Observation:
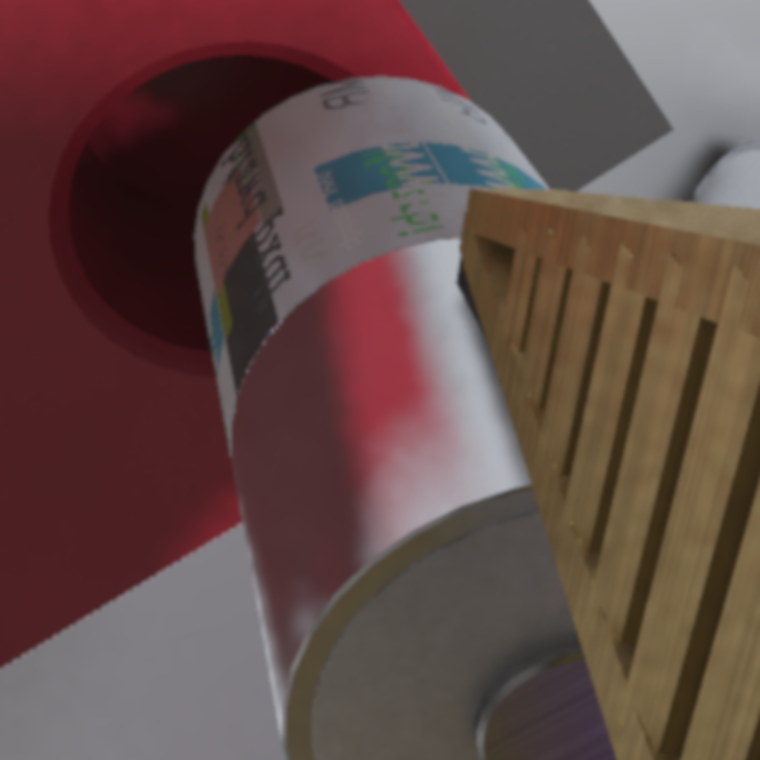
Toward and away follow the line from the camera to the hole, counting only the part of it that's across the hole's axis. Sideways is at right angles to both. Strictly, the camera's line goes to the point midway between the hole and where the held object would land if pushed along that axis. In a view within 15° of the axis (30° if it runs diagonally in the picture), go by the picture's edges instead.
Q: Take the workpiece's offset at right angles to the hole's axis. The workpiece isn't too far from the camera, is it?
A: Yes, it is.
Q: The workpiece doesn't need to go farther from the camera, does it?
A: No, it doesn't.
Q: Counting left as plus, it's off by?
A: -11.4 mm
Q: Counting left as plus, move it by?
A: 11.4 mm
